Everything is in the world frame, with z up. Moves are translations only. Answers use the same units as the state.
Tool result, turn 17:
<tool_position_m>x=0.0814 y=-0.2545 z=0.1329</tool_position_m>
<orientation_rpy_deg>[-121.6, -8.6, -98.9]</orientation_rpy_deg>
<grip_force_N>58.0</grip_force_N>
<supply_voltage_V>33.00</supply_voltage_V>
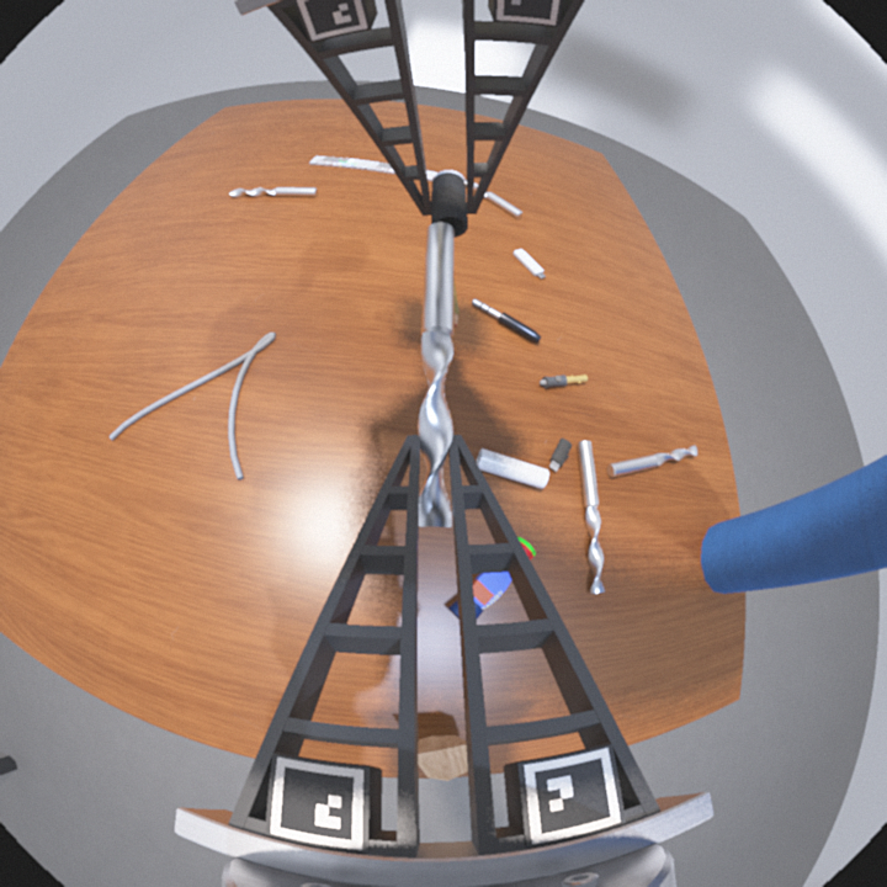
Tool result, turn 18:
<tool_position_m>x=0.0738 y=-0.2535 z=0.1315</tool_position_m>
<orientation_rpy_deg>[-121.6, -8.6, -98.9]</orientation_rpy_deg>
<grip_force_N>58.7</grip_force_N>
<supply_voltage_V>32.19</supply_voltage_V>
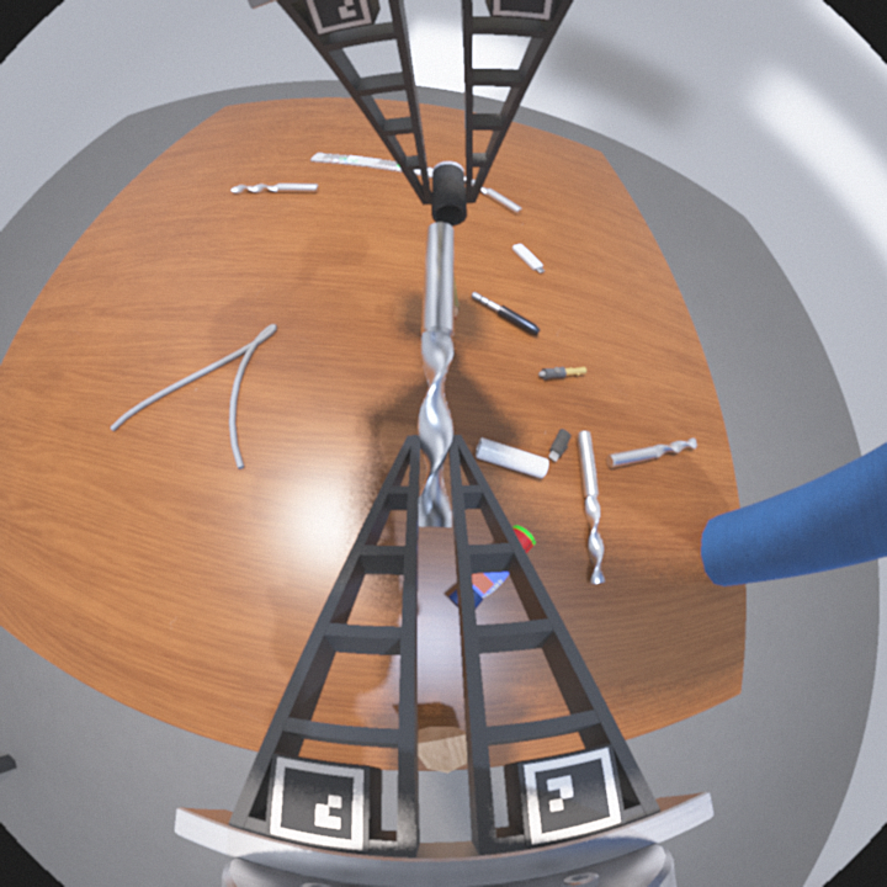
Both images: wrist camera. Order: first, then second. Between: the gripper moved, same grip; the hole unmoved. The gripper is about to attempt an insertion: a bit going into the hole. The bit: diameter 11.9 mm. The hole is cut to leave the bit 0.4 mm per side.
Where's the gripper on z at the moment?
0.1315
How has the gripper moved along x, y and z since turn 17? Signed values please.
x=-0.0076 y=0.0010 z=-0.0014
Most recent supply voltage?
32.19 V
